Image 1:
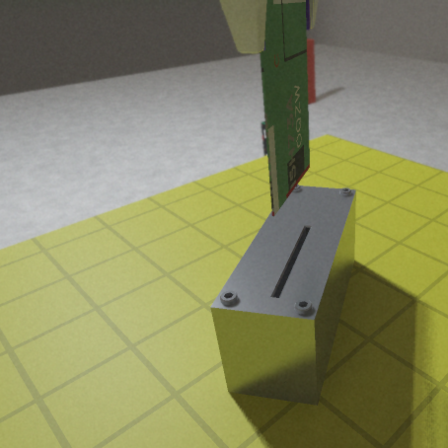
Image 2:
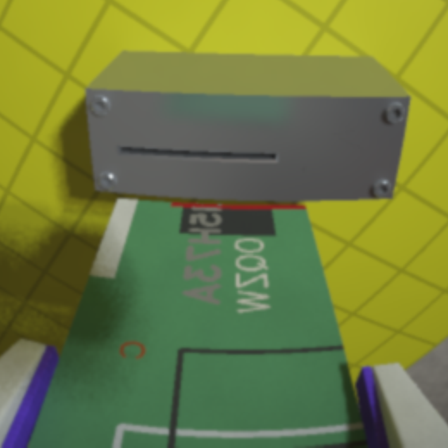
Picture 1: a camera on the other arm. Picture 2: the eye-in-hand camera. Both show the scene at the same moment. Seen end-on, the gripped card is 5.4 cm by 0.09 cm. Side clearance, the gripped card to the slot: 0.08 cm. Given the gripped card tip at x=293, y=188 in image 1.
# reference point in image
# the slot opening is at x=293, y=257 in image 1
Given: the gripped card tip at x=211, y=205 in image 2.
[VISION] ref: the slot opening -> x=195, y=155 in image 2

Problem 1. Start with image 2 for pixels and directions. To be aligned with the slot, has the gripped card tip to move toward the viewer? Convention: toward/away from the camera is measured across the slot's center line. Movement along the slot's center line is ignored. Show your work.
Image 2: leading end at x=211, y=205, slot at x=195, y=155
Image 1: leading end at x=293, y=188, slot at x=293, y=257
Let g be the gap along the axis, d the offset away from image 2's camera, and s the offset to the right in image 2
s ≈ 7.6 mm
In image 2 it looks 13.1 mm out along the axis: 0.49 g + 0.87 d - 0.04 s = 13.1
In image 1 it looks 29.3 mm out along the axis: 0.82 g - 0.25 d + 0.51 s = 29.3
Solving: g = 30.5 mm, d = -1.8 mm
Answer: no
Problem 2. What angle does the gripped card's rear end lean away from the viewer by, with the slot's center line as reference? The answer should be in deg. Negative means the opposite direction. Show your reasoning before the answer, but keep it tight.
If it were straight, the gripped card would be seen about 35° from end-on
It's seen about 35° from end-on
Its rear end leans 35 - 35 = 0°
Answer: 0
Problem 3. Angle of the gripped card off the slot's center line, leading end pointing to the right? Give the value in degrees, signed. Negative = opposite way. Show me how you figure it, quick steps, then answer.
Leading end at x=211, y=205
50 mm back along its center line: x=205, y=343
If it were straight, that would be at x=192, y=342
The difference has a component of 12.5 px to the right
At about 5.14 px/mm, that's 12.5 / 5.14 = 2.4 mm
Its rear end leans asin(2.4 / 50) = 3° that way, so its leading end points to the left
Answer: -3
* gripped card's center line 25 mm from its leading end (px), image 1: x=290, y=131
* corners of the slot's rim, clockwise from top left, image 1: x=305, y=226, x=310, y=226, x=278, y=296, x=272, y=296
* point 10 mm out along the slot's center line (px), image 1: x=292, y=238
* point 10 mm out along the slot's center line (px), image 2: x=192, y=169
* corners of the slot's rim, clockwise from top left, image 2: x=118, y=147, x=276, y=154, x=275, y=161, x=118, y=153
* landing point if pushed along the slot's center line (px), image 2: x=218, y=155
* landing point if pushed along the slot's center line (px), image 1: x=297, y=247
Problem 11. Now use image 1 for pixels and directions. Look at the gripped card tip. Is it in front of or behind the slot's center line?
behind
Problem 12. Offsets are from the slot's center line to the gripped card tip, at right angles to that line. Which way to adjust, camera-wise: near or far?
Near.
